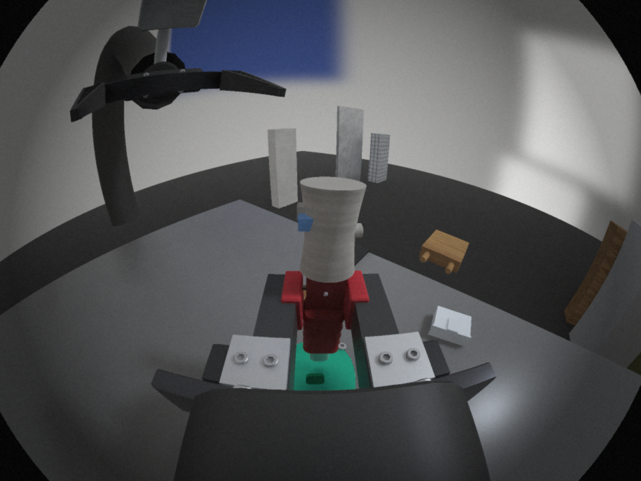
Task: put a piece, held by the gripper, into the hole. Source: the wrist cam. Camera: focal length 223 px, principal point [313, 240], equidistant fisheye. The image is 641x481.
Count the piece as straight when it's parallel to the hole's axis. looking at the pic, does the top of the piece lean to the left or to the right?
right
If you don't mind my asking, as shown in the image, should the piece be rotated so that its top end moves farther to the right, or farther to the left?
Its top end should move 2° farther to the left.
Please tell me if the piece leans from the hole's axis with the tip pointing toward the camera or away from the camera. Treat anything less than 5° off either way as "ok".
ok
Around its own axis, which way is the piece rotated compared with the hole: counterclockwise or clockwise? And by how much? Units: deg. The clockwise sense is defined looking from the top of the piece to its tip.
Clockwise, 1°
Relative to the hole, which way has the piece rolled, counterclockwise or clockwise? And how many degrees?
Clockwise, 1°
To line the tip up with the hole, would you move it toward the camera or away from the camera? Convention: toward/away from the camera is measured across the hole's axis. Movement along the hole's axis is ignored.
Toward
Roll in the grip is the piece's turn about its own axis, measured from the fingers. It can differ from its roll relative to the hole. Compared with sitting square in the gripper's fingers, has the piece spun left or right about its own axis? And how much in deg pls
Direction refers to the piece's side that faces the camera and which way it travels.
0°
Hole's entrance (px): [315, 378]
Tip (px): [318, 358]
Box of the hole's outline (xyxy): [305, 373, 324, 384]
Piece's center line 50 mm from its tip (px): [325, 290]
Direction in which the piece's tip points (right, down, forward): [-0.03, 0.88, 0.48]
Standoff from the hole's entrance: 8.5 mm
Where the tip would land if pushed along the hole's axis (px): [318, 365]
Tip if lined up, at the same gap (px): [315, 372]
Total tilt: 2°
